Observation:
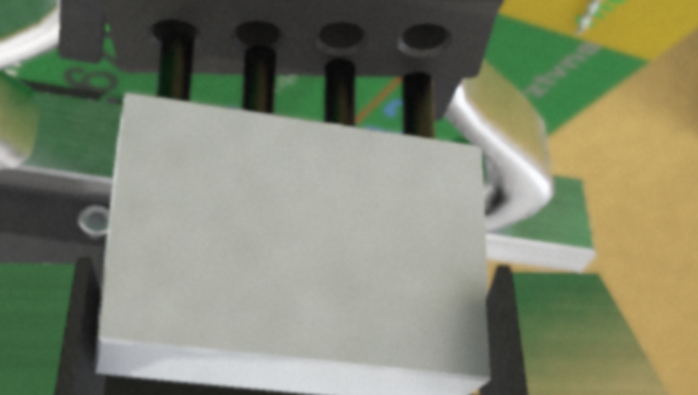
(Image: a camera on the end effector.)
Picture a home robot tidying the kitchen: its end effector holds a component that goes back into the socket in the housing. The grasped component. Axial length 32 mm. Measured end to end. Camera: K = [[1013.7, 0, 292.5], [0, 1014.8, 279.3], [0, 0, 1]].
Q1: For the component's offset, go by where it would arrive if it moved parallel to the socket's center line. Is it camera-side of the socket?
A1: No.
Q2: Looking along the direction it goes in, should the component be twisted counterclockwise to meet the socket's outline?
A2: Yes.
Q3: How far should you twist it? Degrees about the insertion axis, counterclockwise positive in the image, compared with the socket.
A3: +13
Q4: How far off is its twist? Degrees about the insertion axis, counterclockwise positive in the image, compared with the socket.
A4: -13
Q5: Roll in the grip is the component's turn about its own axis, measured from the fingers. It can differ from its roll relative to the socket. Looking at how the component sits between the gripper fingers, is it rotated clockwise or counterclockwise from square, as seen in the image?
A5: Clockwise
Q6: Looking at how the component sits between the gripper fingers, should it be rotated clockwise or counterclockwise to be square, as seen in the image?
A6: Counterclockwise
